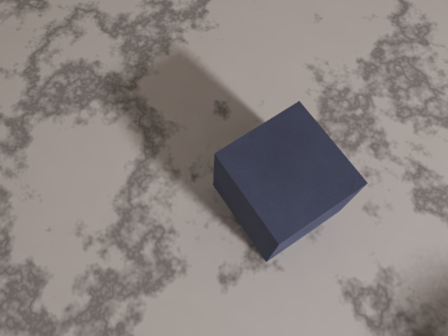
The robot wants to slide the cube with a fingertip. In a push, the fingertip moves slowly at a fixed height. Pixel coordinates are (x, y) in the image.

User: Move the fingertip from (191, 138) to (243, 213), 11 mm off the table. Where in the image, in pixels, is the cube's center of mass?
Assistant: (282, 184)

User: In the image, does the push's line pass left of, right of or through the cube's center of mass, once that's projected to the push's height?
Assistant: Left of it

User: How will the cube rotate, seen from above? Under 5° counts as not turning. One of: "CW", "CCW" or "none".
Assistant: CCW
